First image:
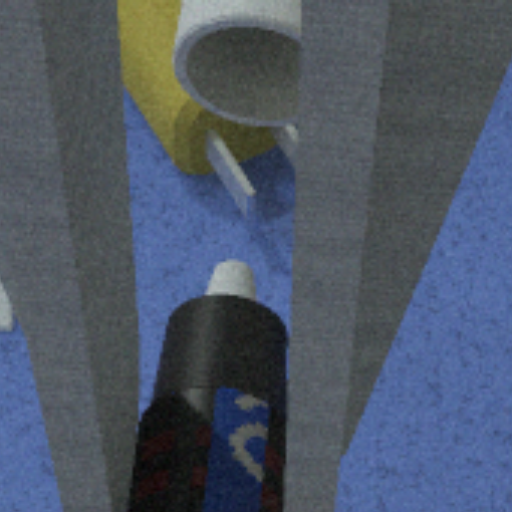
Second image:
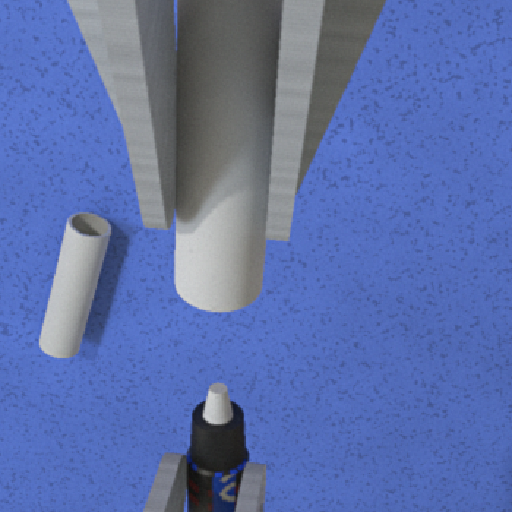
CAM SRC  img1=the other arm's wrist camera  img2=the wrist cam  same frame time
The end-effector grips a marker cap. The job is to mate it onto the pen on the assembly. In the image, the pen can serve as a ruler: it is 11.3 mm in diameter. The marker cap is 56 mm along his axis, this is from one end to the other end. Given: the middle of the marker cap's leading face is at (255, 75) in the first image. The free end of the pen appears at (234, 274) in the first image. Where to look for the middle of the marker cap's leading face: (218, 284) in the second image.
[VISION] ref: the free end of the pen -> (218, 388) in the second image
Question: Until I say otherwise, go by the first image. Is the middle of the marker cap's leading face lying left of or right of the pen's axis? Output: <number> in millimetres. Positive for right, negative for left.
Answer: 0.0
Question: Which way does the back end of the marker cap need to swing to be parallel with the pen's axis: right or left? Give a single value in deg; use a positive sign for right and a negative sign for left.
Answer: -3
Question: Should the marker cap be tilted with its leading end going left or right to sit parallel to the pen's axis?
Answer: Right
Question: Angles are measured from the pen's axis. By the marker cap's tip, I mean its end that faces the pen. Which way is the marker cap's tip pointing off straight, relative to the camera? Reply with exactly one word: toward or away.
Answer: away
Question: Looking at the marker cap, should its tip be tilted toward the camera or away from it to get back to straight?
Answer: toward
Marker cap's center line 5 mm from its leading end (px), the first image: (263, 29)
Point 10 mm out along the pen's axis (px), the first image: (244, 184)
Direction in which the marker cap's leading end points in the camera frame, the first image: [-0.14, 0.94, -0.32]
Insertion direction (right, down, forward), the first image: [-0.08, 0.89, -0.46]
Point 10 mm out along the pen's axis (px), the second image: (218, 344)
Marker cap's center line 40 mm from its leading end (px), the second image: (229, 74)
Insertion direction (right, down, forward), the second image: [-0.01, 0.84, 0.54]
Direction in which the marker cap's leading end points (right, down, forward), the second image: [-0.05, 0.75, 0.66]
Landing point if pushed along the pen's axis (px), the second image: (218, 388)
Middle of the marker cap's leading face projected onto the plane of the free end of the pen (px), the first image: (233, 274)
